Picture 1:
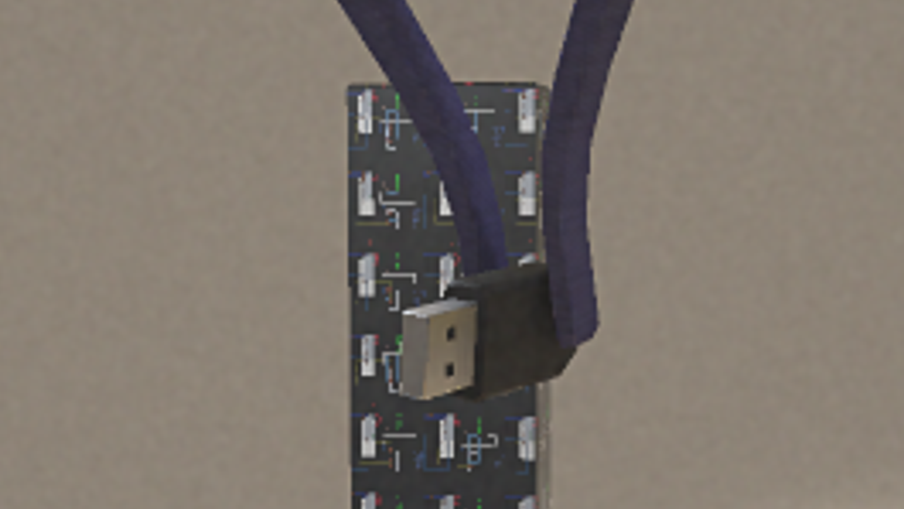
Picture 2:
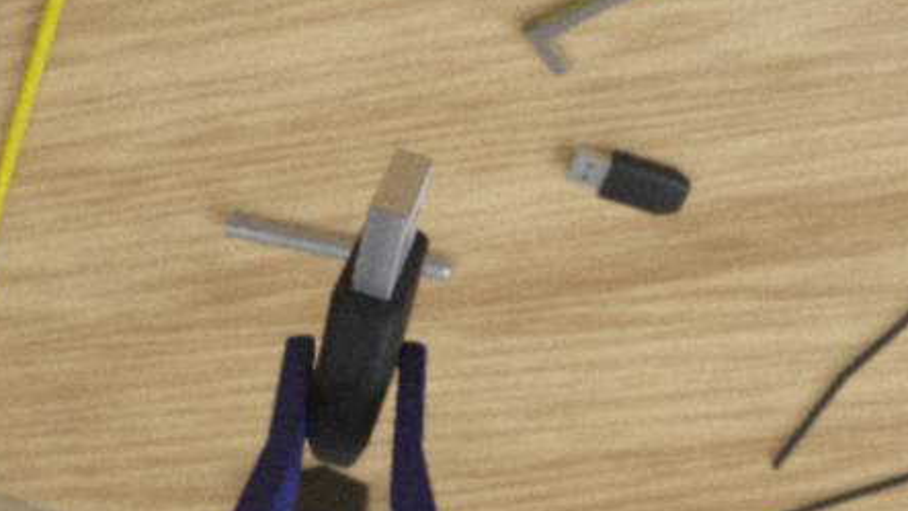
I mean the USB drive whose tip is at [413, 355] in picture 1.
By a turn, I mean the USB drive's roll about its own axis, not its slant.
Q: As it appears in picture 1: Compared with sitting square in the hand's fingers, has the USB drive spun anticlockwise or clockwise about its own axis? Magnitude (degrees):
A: Clockwise, 12°

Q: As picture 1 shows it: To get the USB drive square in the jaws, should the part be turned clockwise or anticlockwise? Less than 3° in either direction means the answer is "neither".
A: Anticlockwise

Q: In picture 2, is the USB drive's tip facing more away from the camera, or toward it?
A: Toward

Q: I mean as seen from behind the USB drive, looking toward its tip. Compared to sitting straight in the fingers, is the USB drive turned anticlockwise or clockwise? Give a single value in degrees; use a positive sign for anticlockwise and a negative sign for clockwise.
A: 12

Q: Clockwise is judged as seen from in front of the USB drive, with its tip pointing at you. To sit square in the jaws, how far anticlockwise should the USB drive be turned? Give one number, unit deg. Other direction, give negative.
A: 12

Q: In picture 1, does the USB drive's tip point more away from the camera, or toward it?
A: Toward
